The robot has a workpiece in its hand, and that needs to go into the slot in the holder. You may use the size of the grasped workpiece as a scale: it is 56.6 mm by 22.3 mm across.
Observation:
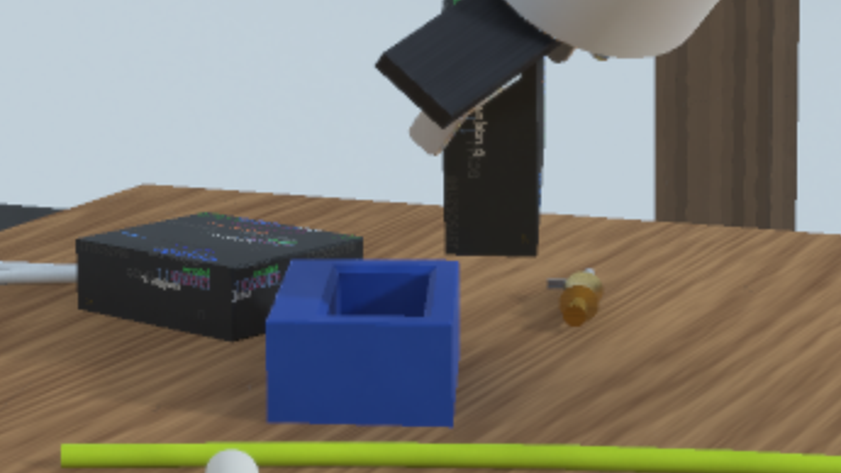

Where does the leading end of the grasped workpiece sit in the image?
(496, 199)
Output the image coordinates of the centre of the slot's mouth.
(379, 289)
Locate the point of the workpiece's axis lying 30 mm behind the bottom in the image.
(495, 98)
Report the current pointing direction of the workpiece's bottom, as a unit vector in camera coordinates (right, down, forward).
[0.15, 0.86, 0.49]
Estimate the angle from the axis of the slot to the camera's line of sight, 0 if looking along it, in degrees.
78°
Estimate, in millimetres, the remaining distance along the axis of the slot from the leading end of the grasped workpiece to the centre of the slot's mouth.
24.4 mm
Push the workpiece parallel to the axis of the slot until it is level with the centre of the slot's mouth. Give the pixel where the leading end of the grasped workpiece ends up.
(496, 290)
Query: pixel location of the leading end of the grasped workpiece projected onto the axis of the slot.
(378, 199)
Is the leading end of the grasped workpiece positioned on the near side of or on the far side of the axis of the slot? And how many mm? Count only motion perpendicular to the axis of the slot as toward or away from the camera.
Unclear from this view: probably between 6.0 mm to the near side and 7.0 mm to the far side. I'd look again from closer, or from another side.
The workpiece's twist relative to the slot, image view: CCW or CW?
CW
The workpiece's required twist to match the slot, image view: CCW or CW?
CCW
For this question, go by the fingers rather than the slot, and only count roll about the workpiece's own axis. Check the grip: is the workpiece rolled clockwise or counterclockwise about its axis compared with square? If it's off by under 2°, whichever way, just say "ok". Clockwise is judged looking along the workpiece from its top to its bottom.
Counterclockwise
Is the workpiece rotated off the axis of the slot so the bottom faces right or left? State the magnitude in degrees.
Right, 1°
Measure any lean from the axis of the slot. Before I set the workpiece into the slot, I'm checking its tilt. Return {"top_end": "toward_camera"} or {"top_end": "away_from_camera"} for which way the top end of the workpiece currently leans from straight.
{"top_end": "toward_camera"}
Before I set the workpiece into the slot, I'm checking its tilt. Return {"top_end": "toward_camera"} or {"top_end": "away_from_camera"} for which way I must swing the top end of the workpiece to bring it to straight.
{"top_end": "away_from_camera"}
